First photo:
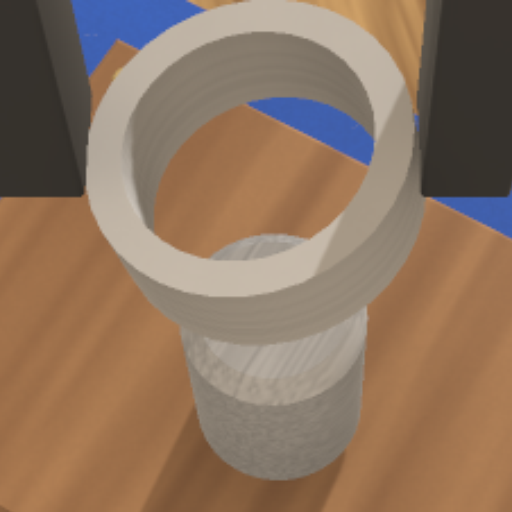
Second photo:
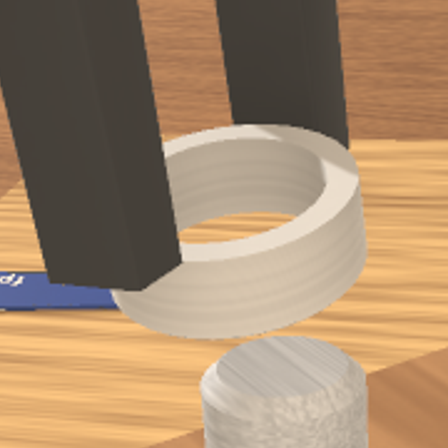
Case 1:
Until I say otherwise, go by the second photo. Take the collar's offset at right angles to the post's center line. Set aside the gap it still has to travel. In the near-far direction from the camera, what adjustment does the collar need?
Move it nearer the camera.
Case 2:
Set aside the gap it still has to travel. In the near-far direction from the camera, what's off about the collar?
It's too far from the camera.
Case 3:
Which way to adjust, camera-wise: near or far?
Near.
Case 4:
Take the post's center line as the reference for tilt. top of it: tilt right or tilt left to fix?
right
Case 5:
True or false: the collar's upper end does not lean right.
true
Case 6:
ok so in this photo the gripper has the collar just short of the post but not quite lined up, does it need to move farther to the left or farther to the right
farther to the right
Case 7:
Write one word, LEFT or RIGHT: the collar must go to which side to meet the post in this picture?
RIGHT
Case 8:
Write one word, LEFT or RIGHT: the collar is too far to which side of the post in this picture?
LEFT
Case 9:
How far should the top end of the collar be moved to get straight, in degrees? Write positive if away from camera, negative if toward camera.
+9°
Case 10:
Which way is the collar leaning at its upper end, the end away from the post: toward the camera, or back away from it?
Toward the camera
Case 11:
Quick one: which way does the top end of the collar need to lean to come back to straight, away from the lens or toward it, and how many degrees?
Away from the lens, 9°
